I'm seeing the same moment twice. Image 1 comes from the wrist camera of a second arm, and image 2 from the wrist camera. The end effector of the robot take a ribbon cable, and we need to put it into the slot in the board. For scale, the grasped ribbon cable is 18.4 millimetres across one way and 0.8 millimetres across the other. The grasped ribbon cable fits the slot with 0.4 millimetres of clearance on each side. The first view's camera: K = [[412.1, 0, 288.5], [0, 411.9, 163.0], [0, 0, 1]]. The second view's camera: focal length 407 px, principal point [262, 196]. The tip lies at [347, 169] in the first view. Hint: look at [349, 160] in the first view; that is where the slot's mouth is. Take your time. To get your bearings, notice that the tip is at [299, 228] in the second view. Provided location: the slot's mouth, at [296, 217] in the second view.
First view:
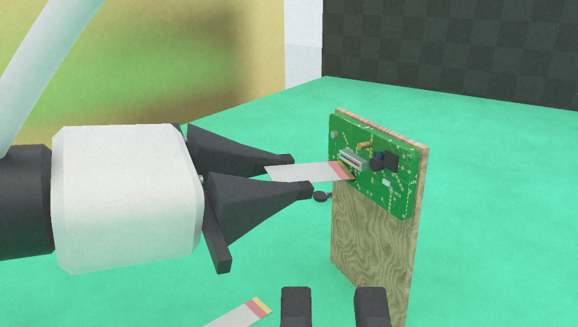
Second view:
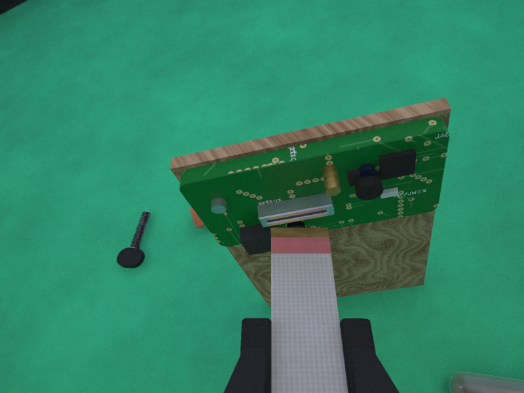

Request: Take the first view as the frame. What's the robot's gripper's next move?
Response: Swing the ribbon cable's back end 7.2° toward the bottom of the picture and 2.3° further from the camera, pivoting on its tip. Roll it 14.1° anticlockwise, as seen from its back end. Shift the ribbon cable 5.0 mm toward the top of the picture and 3.1 mm nearer to the camera. Then guide it straight in.
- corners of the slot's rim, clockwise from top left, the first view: [340, 153], [358, 165], [358, 167], [340, 156]
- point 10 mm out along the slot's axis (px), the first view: [335, 163]
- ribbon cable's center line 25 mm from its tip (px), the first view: [311, 172]
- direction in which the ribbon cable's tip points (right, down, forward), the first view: [0.90, -0.07, 0.44]
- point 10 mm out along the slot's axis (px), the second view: [299, 245]
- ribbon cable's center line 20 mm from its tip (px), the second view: [302, 282]
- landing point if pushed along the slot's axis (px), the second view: [299, 226]
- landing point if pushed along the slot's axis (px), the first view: [348, 169]
